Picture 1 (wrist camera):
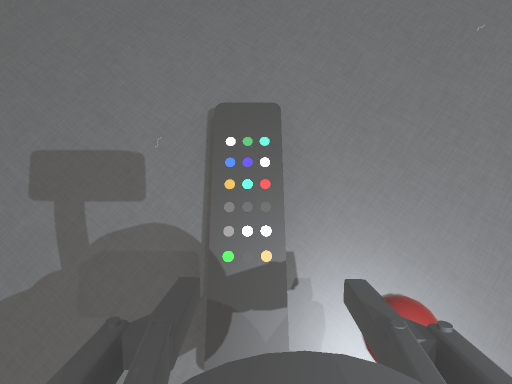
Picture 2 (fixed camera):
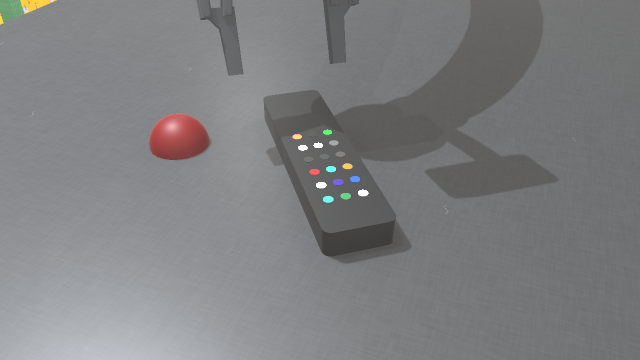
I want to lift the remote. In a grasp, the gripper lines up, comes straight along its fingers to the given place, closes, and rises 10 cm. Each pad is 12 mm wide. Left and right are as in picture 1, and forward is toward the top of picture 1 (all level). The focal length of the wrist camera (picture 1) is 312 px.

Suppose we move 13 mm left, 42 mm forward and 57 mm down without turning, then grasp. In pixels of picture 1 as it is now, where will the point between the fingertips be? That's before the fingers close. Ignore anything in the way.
[248, 225]

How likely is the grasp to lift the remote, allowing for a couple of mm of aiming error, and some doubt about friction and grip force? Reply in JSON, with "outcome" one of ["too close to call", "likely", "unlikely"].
{"outcome": "likely"}
